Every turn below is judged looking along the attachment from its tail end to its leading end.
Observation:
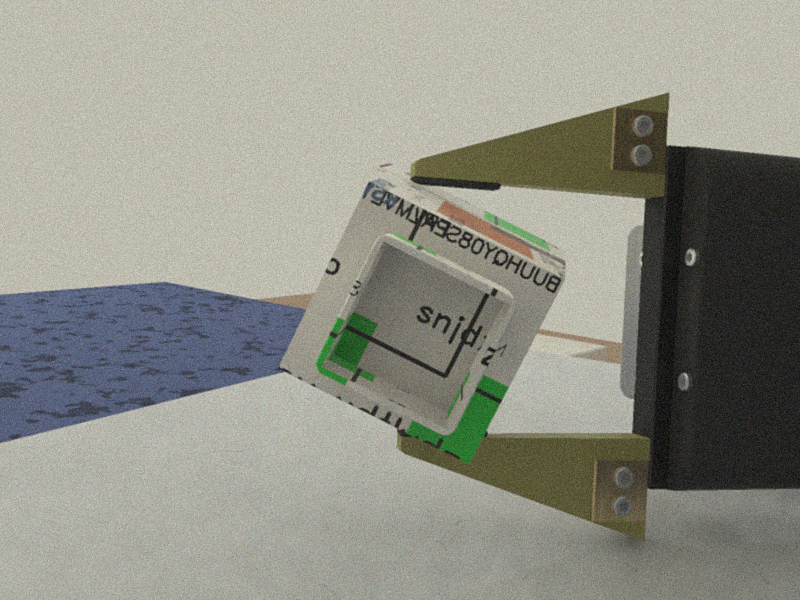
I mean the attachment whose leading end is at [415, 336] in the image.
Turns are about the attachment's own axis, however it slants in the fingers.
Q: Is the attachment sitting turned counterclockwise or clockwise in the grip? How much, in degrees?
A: counterclockwise, 24°

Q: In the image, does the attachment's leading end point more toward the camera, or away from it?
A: toward
